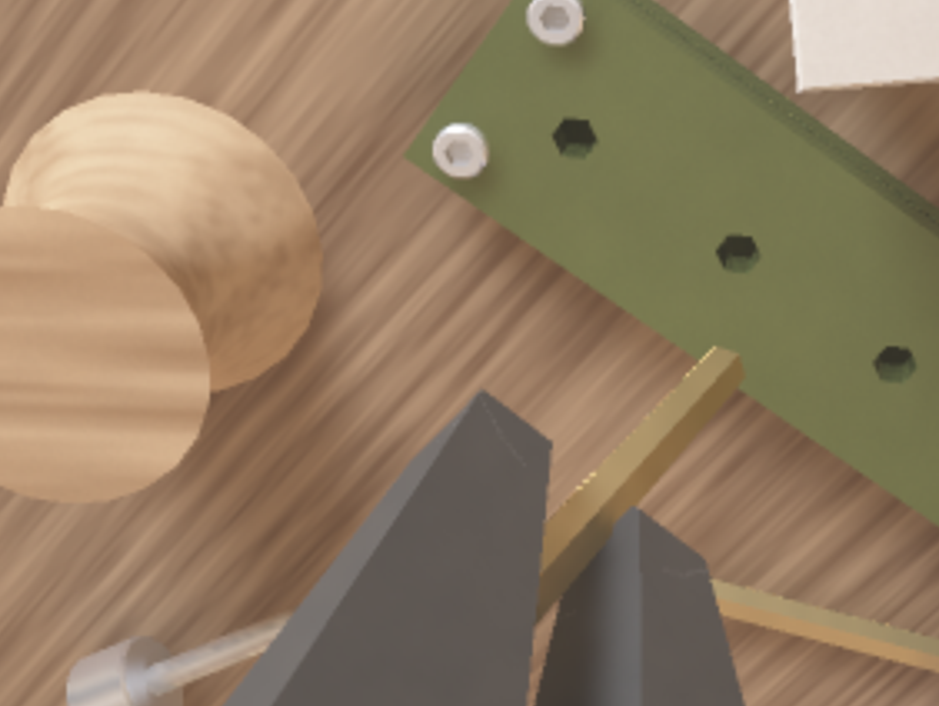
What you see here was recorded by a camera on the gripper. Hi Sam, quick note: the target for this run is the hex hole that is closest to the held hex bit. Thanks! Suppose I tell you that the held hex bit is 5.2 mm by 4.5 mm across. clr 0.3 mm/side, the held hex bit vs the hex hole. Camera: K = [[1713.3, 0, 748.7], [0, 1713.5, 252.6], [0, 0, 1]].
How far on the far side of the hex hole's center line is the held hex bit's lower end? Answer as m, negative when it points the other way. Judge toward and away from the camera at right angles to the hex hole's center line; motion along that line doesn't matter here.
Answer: -0.0019

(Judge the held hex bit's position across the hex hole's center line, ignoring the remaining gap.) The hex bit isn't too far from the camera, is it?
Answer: No, it isn't.

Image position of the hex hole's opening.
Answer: (738, 254)

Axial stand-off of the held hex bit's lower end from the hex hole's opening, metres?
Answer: 0.0375 m

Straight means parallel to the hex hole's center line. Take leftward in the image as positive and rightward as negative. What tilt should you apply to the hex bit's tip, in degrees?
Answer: 12°

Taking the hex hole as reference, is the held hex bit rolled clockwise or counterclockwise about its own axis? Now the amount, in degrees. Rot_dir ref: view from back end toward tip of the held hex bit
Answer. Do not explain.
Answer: clockwise, 6°

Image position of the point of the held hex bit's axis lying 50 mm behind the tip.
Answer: (560, 549)

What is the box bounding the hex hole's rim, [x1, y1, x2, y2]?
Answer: [716, 234, 760, 273]

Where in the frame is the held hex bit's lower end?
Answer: (723, 368)

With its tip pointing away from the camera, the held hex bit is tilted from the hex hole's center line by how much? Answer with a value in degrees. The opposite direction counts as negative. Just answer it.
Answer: 7

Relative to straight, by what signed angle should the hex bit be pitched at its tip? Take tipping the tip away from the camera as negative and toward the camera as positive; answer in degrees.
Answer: +7°

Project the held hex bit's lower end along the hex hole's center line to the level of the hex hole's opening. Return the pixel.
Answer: (744, 240)

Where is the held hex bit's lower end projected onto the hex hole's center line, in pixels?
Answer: (716, 384)

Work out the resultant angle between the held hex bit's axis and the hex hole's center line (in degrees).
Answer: 14°
